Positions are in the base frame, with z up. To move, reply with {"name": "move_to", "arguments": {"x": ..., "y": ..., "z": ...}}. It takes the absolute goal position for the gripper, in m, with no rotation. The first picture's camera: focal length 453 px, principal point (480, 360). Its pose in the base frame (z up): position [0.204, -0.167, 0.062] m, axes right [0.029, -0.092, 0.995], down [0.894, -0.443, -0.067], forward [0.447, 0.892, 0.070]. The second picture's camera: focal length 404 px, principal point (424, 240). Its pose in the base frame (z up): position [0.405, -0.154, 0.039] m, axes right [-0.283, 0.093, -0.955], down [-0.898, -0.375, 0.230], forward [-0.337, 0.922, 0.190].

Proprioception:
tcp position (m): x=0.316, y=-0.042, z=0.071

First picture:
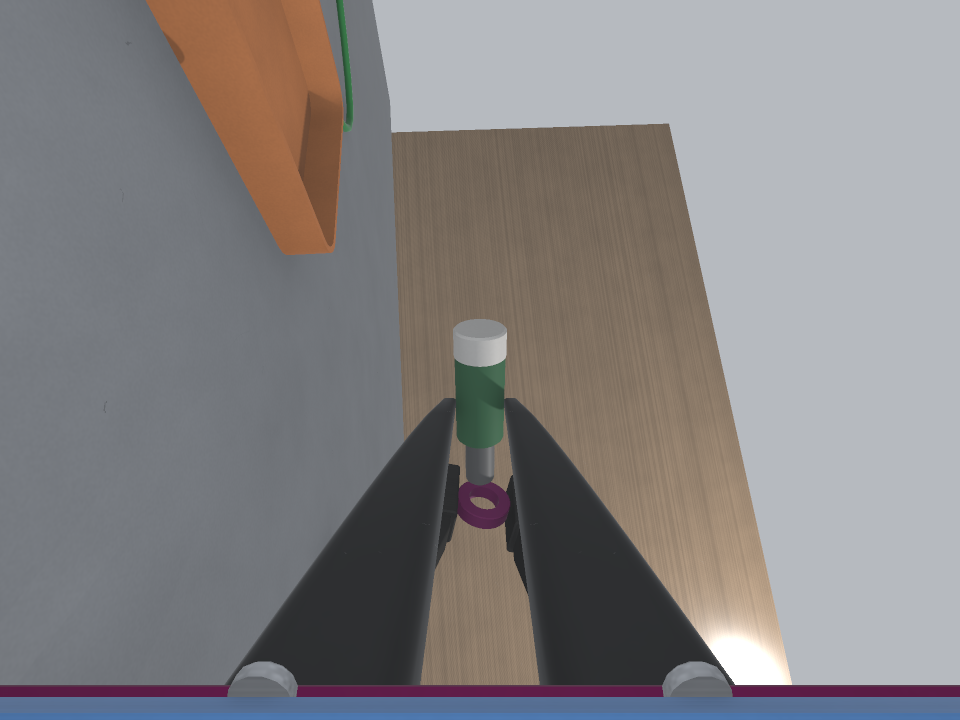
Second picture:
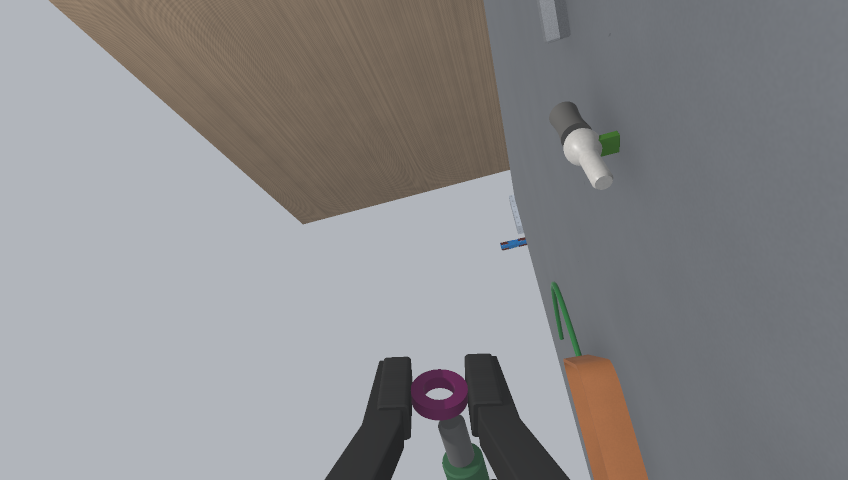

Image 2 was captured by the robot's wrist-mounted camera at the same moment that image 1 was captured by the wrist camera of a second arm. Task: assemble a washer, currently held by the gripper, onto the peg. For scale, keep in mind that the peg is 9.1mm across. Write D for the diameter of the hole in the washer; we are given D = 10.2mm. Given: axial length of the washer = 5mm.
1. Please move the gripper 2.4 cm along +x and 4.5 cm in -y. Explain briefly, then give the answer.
Now at x=0.316, y=-0.042, z=0.071
Move by x=0.024, y=-0.045, z=0.000
x: 0.316 + 0.024 = 0.340
y: -0.042 - 0.045 = -0.087
z: 0.071 + 0.000 = 0.071
=> {"name": "move_to", "arguments": {"x": 0.340, "y": -0.087, "z": 0.071}}
